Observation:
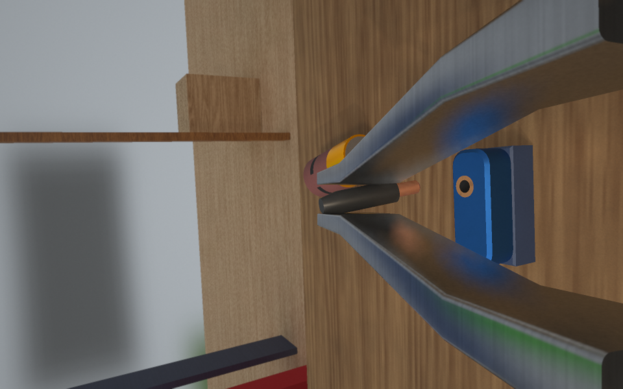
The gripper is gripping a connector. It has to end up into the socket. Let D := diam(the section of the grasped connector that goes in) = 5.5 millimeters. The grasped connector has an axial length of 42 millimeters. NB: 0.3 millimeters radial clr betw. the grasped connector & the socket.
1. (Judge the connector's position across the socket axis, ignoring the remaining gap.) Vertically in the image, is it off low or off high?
High
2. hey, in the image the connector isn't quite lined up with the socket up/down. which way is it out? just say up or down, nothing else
up
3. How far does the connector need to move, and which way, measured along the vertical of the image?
1.7 mm toward the bottom
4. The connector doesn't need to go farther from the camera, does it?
Yes, it does.
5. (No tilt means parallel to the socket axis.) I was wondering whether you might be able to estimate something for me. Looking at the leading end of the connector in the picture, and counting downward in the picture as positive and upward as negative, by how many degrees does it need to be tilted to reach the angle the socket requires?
+6°
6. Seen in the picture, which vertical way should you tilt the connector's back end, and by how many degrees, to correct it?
Up, 6°
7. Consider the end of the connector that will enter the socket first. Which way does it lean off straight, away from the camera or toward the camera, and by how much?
Toward the camera, 12°
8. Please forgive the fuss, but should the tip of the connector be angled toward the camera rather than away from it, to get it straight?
No
